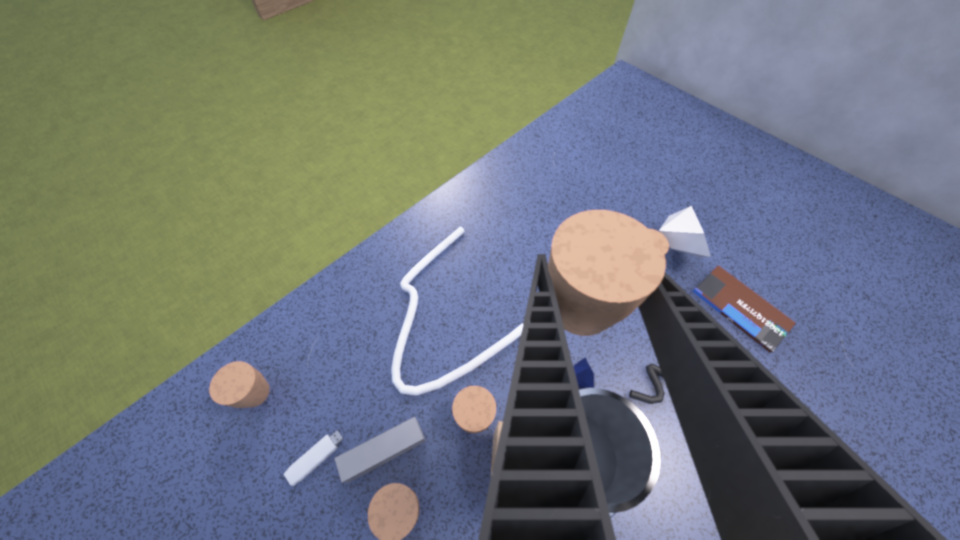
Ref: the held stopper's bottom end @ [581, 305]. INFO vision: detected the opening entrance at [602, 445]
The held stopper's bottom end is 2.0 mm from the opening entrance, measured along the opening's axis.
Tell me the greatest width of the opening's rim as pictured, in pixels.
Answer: 115
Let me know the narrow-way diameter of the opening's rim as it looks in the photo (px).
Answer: 96
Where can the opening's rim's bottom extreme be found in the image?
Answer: [610, 504]
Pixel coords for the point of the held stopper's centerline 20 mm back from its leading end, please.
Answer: [595, 276]
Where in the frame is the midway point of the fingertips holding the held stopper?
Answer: [588, 267]
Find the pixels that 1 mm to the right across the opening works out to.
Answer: 3.3
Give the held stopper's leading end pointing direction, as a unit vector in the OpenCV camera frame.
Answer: [0.00, 0.53, 0.85]
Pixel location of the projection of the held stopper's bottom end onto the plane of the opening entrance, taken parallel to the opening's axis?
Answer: [579, 308]
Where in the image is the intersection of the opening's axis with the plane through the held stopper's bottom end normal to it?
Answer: [604, 445]
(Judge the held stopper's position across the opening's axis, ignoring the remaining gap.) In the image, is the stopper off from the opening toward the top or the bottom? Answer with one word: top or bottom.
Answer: top
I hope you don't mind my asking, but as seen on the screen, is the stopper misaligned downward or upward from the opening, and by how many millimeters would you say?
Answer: Upward, 45 mm
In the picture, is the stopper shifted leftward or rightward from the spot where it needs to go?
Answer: It's shifted leftward.
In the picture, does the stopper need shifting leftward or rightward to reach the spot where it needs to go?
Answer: It needs shifting rightward.
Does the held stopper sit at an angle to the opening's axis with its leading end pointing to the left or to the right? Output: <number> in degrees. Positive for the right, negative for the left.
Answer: +1
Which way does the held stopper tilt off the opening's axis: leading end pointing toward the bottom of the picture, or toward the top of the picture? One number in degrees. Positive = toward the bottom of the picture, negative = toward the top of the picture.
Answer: +1
